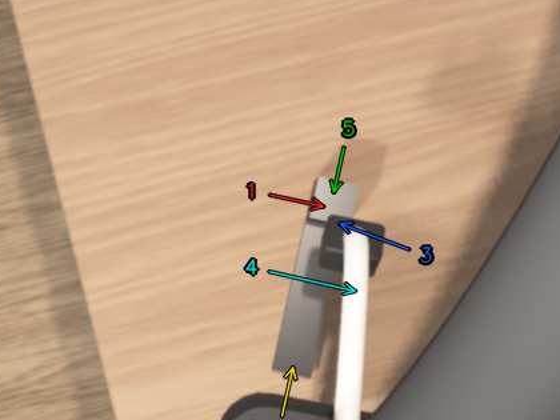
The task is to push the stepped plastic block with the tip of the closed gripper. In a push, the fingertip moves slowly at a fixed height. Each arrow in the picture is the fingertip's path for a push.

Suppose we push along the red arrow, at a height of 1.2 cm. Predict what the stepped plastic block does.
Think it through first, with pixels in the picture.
The push goes from (270, 194) to (323, 206).
In the picture, it goes mostly right.
The center of mass is at (319, 251).
The push's line passes above the center of mass.
Pushing right, above the center of mass, turns it clockwise.
Answer: It slides, and turns clockwise by about 15° (seen from above).
